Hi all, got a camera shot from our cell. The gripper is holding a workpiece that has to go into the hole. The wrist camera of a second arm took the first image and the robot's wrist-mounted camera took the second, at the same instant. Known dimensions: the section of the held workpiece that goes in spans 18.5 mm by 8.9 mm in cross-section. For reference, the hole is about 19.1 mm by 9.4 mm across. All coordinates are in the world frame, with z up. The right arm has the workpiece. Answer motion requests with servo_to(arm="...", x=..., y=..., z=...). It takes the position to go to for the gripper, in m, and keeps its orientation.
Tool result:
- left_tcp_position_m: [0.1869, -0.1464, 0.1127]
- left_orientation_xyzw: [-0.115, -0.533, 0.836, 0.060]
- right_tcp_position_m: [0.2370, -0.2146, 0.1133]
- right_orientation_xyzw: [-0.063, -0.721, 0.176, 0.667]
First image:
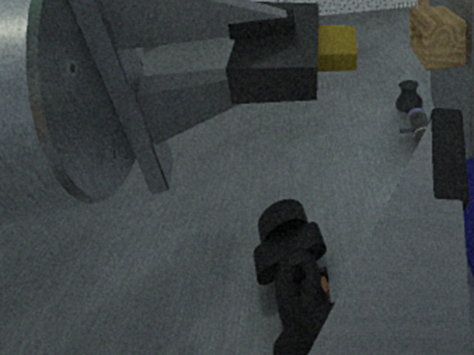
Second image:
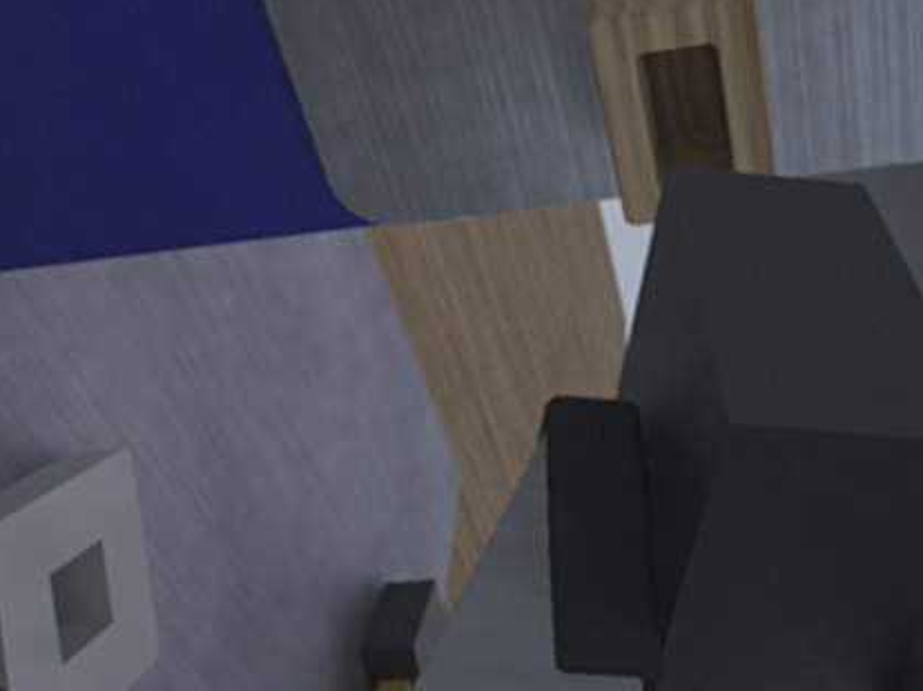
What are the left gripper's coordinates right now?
[0.1869, -0.1464, 0.1127]
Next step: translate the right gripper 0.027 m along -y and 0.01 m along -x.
servo_to(arm="right", x=0.2270, y=-0.2416, z=0.1133)
